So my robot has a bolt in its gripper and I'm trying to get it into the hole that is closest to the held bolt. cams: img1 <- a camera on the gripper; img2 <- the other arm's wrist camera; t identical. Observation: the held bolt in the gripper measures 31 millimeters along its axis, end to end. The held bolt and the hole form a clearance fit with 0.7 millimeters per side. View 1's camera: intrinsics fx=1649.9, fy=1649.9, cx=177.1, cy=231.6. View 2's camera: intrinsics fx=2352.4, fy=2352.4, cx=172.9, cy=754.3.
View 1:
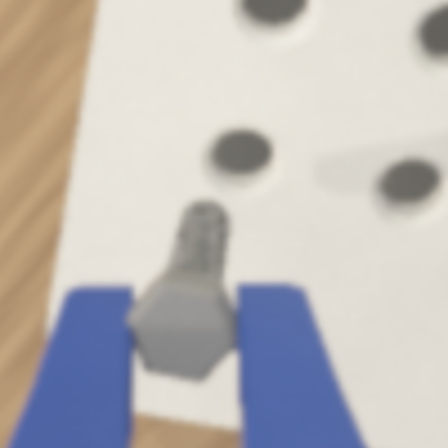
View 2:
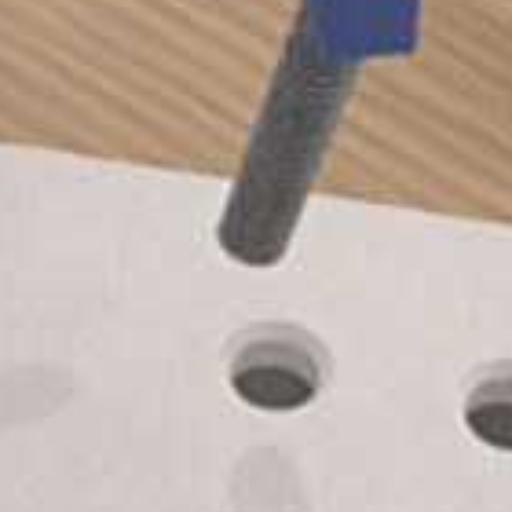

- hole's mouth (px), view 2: [275, 366]
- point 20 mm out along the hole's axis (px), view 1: [242, 258]
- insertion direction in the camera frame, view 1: [0.04, -0.46, 0.89]
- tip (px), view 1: [205, 222]
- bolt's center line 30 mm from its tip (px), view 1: [182, 329]
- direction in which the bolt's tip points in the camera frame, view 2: [-0.24, 0.53, 0.81]
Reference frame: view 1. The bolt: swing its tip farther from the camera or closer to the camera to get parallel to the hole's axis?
closer
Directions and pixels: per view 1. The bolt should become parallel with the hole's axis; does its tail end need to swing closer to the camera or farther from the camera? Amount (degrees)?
farther, 10.9°
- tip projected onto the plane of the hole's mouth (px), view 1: [207, 183]
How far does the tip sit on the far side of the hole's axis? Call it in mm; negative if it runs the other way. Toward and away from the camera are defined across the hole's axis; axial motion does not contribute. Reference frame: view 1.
+2
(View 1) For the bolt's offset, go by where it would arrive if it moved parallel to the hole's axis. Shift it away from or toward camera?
Toward
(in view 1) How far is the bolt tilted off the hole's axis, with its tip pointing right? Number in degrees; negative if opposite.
+2.4
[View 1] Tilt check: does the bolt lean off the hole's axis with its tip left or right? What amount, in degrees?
right, 2.4°
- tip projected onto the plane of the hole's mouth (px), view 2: [240, 326]
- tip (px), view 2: [250, 242]
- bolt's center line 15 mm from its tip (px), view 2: [317, 69]
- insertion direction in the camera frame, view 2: [-0.06, 0.51, 0.86]
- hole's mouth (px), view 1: [242, 162]
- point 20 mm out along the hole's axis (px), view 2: [306, 155]
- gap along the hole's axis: 8 mm
